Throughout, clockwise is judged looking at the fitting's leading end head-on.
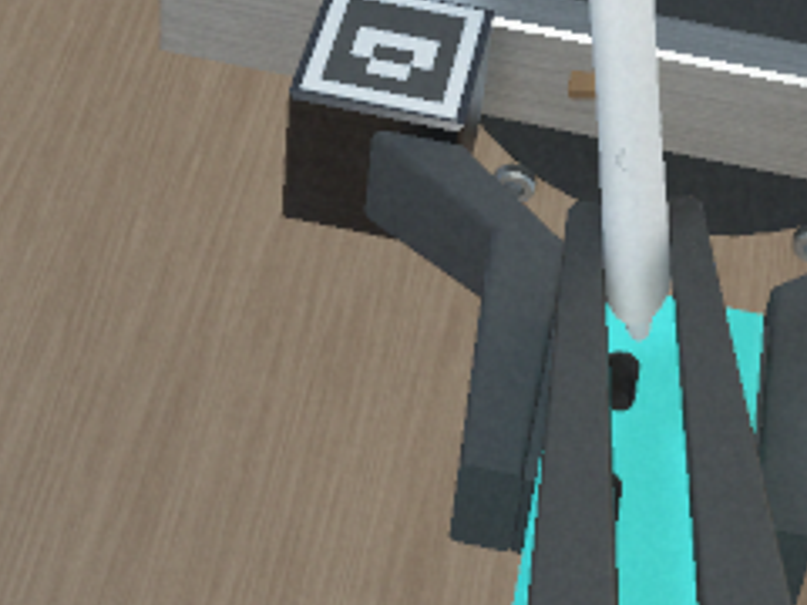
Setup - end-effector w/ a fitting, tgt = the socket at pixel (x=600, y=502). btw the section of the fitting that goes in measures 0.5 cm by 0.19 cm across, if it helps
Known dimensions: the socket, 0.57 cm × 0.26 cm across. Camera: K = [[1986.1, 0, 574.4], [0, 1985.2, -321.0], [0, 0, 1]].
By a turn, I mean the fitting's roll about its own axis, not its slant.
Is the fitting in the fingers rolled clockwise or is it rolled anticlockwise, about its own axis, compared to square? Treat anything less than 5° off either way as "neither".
anticlockwise

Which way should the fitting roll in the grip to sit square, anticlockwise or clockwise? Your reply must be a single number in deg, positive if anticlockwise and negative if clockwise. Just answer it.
-8.6

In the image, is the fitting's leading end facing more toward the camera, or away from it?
away
